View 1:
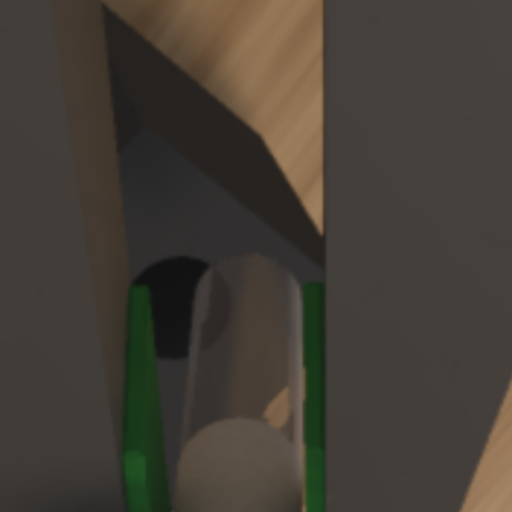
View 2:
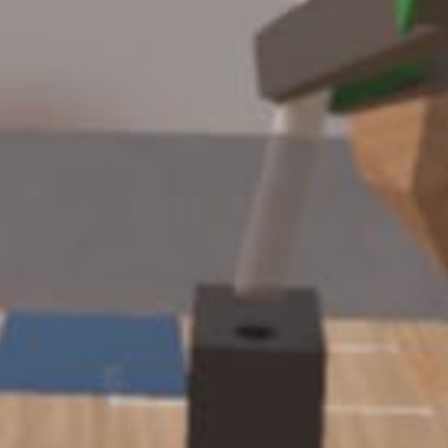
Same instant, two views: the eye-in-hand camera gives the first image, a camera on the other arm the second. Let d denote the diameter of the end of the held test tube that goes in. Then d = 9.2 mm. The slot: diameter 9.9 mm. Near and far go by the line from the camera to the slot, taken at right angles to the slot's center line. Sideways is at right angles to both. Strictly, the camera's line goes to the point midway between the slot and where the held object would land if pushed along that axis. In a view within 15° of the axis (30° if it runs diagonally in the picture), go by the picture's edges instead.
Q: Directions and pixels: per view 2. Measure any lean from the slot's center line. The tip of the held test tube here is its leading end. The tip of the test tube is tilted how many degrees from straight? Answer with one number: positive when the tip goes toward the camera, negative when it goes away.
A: +8°
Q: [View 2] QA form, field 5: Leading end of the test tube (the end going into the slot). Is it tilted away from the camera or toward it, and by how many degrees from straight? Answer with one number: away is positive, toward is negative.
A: -8°
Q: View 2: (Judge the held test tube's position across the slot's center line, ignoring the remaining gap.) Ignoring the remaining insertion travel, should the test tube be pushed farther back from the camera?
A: Yes.
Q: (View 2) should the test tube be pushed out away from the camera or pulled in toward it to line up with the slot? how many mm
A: pushed out away from the camera, 6.2 mm
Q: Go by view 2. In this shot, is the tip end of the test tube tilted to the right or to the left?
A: It's tilted to the left.
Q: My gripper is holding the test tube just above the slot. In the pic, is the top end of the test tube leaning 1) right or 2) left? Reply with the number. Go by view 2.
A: 1
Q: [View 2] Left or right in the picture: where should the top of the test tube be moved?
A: Left
